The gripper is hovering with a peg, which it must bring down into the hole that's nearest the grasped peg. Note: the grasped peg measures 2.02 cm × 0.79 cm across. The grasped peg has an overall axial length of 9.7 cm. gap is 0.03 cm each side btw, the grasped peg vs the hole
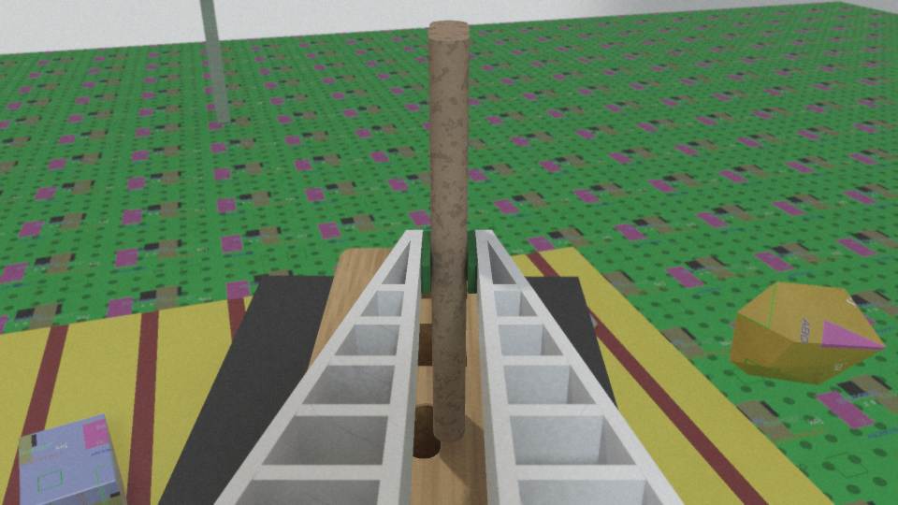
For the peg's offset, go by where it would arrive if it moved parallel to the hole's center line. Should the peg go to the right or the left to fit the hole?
It should go to the left.
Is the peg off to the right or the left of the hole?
It's off to the right.
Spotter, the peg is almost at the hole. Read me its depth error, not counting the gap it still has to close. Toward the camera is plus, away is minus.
+0.9 mm
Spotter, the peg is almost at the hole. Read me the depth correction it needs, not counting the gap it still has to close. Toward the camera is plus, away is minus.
-0.9 mm
